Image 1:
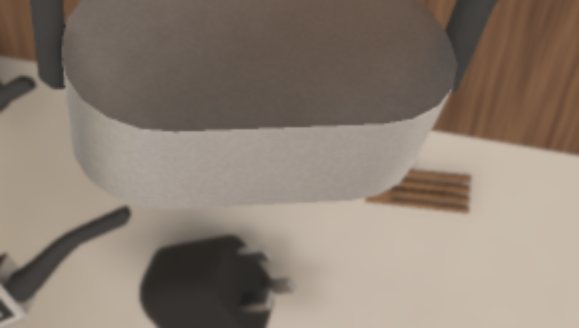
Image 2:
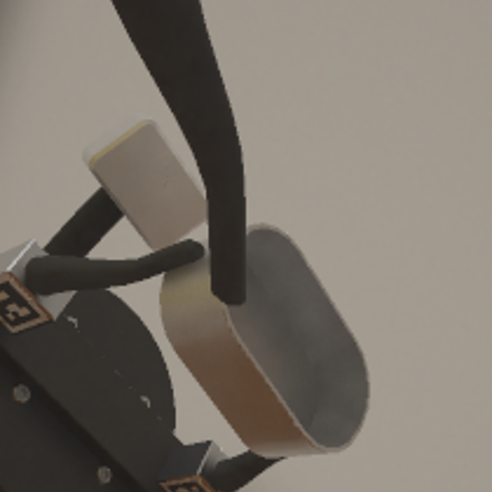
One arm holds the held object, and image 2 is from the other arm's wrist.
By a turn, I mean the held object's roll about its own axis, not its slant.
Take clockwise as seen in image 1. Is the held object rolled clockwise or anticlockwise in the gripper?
anticlockwise
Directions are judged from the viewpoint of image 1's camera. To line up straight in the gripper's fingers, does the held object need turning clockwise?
yes
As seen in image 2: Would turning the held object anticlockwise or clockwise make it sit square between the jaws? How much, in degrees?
4 deg anticlockwise
